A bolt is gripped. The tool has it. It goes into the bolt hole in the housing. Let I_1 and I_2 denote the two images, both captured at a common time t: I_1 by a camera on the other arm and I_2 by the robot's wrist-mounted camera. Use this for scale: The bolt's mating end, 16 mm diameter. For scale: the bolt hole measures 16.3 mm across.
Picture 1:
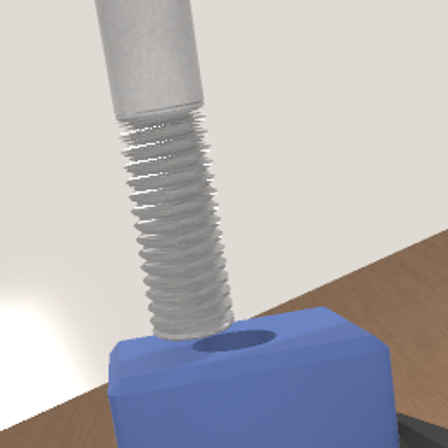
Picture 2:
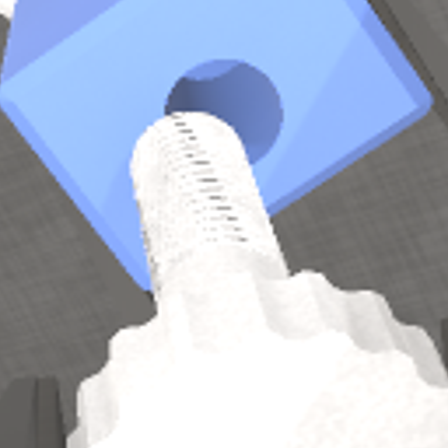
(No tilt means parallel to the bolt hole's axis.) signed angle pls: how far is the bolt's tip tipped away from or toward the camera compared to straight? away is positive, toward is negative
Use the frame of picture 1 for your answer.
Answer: +6°
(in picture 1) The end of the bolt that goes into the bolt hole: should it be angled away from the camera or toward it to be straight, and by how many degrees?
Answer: Toward the camera, 6°
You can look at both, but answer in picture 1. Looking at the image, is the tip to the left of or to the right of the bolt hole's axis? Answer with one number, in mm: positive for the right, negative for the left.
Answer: -7.0
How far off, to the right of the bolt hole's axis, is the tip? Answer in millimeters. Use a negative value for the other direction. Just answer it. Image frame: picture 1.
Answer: -7.0
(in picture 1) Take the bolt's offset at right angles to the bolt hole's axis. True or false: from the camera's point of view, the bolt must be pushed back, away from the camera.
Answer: True
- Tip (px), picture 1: (193, 327)
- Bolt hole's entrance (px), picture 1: (233, 340)
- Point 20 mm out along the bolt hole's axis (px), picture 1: (218, 235)
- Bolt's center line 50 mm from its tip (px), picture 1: (149, 44)
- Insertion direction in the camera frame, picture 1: [0.16, 0.97, 0.20]
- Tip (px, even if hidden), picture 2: (187, 162)
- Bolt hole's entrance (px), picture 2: (223, 116)
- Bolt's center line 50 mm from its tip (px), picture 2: (239, 355)
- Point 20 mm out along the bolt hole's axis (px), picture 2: (235, 164)
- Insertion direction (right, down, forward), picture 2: [-0.01, -0.31, 0.95]
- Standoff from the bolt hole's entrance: 4.0 mm
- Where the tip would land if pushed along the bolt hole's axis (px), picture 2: (185, 153)
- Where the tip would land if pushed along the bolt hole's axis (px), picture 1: (197, 348)
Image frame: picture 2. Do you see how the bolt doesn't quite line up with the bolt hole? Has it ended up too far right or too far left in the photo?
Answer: It's ended up too far left.
